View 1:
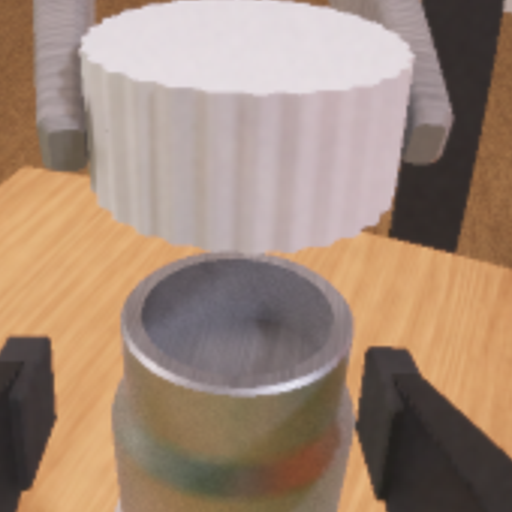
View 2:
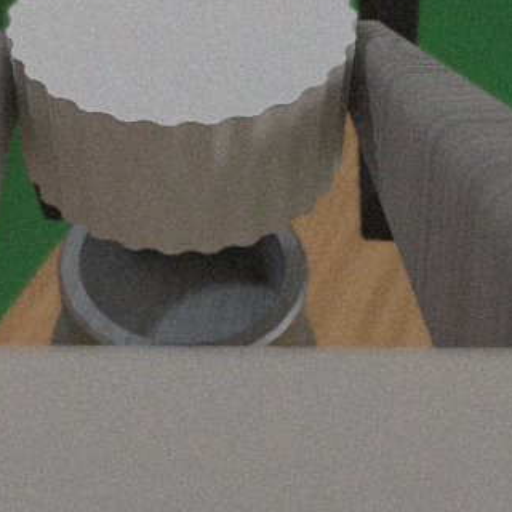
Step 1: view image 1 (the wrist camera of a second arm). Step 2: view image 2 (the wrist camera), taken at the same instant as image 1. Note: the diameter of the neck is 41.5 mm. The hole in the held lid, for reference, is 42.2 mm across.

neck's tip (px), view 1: [237, 311]
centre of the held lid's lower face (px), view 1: [242, 173]
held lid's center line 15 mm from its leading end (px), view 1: [245, 83]
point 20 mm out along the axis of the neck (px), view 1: [241, 213]
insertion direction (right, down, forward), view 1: [0.00, 0.72, 0.69]
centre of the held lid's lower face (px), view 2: [179, 135]
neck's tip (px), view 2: [180, 259]
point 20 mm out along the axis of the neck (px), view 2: [179, 171]
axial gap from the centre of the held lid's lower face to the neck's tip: 27.3 mm
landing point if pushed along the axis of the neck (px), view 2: [181, 259]
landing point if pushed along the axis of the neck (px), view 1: [237, 311]
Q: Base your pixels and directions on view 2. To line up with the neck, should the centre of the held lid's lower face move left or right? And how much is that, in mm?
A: 0.1 mm left
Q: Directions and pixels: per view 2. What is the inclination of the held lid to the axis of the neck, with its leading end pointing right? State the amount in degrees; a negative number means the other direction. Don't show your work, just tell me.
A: 0
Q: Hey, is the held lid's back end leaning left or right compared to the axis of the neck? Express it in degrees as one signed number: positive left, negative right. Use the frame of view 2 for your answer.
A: 0
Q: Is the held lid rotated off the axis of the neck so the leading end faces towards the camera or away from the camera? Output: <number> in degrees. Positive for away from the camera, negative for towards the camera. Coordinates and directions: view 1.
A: 0
